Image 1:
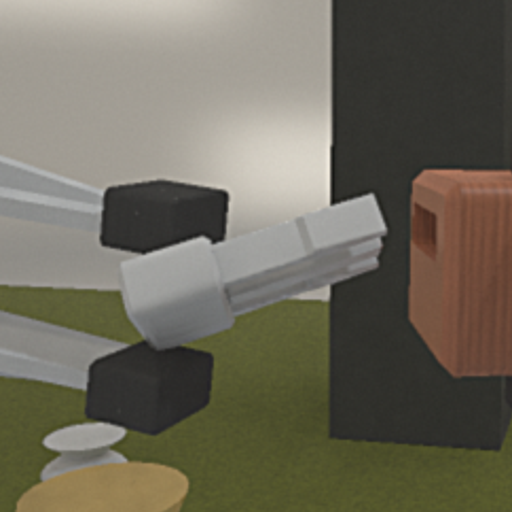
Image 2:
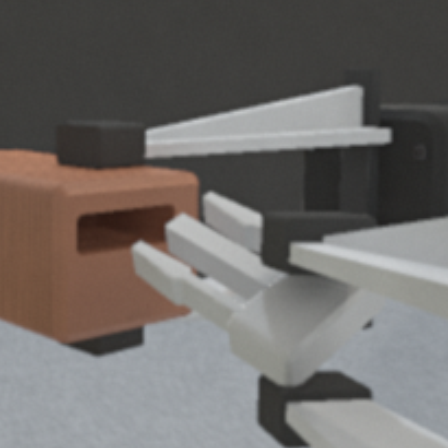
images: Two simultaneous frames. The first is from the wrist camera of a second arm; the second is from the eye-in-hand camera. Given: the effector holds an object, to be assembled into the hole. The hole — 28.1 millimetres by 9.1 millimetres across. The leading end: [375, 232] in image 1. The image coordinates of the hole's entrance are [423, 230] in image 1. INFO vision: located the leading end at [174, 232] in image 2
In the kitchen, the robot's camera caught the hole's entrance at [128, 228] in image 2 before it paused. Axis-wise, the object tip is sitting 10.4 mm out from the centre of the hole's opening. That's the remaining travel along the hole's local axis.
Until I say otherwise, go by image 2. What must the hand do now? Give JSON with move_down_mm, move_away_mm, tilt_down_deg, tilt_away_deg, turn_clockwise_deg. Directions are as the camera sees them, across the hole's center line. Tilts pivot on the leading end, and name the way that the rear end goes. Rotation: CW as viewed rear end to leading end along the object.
{"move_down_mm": 1.3, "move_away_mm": -4.4, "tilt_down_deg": -15, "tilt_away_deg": -10, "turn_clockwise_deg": 26}
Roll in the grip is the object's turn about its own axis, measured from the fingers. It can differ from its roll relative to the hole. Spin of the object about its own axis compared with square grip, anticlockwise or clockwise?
anticlockwise
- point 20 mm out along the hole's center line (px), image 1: [324, 230]
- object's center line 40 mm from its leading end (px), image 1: [168, 301]
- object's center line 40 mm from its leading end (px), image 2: [318, 317]
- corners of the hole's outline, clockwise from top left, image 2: [76, 214], [175, 203], [175, 241], [76, 256]
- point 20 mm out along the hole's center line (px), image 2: [188, 241]
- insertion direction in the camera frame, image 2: [-0.69, -0.09, 0.72]
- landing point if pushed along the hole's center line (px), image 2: [144, 226]
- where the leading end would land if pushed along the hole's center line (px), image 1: [427, 232]
